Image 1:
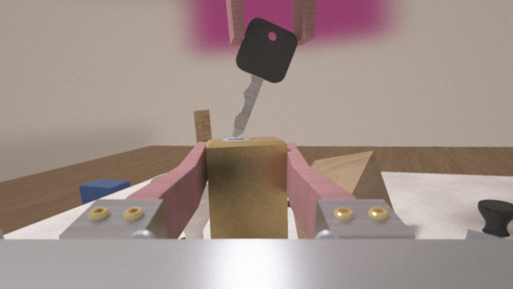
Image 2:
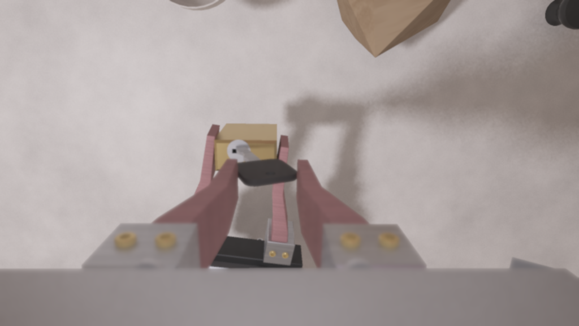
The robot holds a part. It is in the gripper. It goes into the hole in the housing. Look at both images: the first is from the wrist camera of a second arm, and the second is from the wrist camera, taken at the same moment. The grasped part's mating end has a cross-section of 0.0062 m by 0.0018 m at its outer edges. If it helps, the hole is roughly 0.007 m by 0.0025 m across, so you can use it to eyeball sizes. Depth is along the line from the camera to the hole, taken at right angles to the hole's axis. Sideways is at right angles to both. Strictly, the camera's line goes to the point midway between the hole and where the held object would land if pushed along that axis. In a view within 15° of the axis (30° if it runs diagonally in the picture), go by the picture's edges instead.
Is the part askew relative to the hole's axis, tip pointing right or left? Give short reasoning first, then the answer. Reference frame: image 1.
Tip at (234, 136)
50 mm back along its center line: (275, 27)
If it were straight, that would be at (230, 18)
The difference has a component of 45.3 px right
At about 2.35 px/mm, that's 45.3 / 2.35 = 19.3 mm
Its back end leans asin(19.3 / 50) = 23° that way, so its tip points left
=> Left

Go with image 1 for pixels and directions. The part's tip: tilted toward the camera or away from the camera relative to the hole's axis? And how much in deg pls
Toward, 1°

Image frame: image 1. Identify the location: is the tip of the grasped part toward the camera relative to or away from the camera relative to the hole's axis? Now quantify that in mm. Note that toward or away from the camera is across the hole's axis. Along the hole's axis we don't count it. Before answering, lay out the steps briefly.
Image 1: tip at (234, 136), hole at (235, 139)
Image 2: tip at (237, 147), hole at (238, 151)
Let g be the gap along the axis, d the offset away from image 1's camera, and s the offset to the right in image 1
s ≈ -0.7 mm
In image 1 it looks 1.3 mm out along the axis: 0.99 g + 0.12 d = 1.3
In image 2 it looks -1.5 mm out along the axis: 0.29 g - 0.92 d - 0.28 s = -1.5
Solving: g = 1.0 mm, d = 2.2 mm
=> Away, 2.2 mm
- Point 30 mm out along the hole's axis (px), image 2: (231, 169)
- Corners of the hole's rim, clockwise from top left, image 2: (232, 148), (245, 148), (245, 153), (232, 153)
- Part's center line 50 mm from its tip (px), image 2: (274, 179)
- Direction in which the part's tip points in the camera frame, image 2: [-0.41, -0.30, 0.86]
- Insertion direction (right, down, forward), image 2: [-0.03, -0.31, 0.95]
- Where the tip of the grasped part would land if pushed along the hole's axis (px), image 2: (237, 146)
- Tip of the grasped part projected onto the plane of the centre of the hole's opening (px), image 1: (234, 138)

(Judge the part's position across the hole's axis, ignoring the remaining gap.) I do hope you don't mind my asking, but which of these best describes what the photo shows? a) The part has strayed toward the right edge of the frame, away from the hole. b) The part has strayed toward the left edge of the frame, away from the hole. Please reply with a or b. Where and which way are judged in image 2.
b

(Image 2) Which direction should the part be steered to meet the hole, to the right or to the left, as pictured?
It should be steered to the right.
